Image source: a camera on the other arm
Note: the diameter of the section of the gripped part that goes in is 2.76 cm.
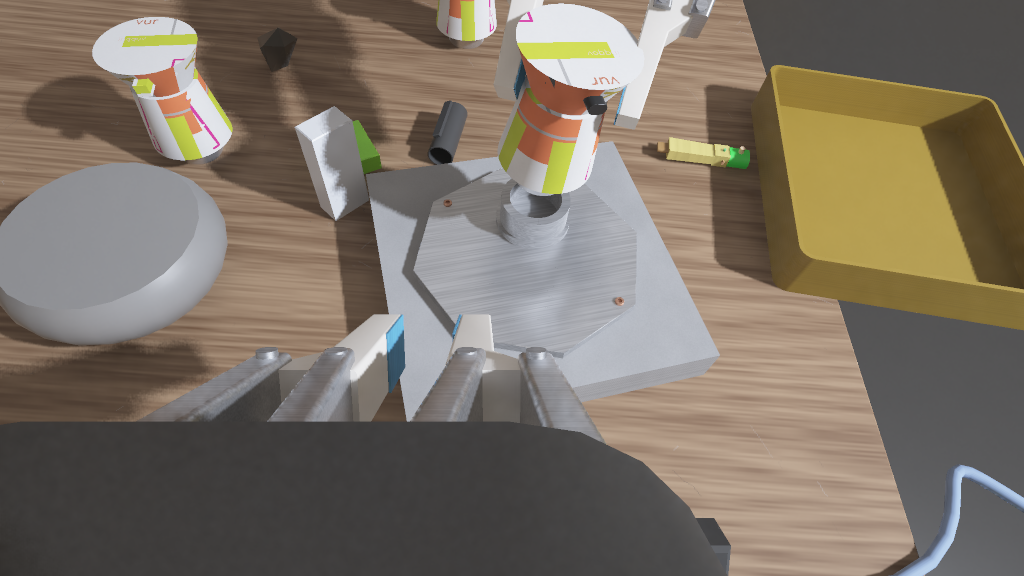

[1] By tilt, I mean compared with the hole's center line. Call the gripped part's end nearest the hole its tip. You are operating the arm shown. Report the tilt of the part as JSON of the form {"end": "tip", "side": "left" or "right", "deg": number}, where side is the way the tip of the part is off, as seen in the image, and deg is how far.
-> {"end": "tip", "side": "left", "deg": 6}
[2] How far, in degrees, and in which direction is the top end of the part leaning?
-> 6° to the right
